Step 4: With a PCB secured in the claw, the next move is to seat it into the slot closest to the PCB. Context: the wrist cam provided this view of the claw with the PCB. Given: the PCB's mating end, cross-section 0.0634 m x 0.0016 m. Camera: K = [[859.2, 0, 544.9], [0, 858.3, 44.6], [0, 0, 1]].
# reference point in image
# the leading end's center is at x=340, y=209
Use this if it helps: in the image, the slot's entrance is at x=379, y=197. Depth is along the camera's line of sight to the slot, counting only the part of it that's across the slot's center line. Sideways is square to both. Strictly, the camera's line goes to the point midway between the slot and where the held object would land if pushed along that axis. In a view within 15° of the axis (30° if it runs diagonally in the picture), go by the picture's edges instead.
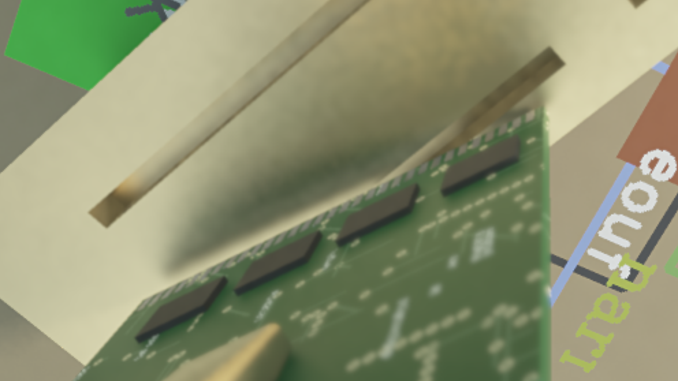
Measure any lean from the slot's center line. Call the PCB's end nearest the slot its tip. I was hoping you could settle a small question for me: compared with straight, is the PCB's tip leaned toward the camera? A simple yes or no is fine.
No
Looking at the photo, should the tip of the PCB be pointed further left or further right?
It should be pointed further left.
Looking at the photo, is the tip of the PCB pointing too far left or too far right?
It's pointing too far right.
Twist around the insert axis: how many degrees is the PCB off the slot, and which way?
13°, clockwise
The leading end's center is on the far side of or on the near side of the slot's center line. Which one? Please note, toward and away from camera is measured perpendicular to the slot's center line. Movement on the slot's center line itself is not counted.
far side
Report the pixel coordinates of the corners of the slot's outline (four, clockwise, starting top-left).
x=210, y=317, x=549, y=45, x=566, y=64, x=228, y=333
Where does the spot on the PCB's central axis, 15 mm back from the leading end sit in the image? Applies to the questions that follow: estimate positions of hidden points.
x=311, y=262
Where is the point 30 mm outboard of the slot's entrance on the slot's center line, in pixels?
x=330, y=336
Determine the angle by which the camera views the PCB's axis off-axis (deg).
28°
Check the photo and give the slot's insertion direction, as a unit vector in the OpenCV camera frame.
[-0.01, -0.33, 0.95]
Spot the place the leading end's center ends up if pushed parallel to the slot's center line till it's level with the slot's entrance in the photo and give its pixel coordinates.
x=344, y=201
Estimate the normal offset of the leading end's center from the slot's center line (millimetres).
5.0 mm
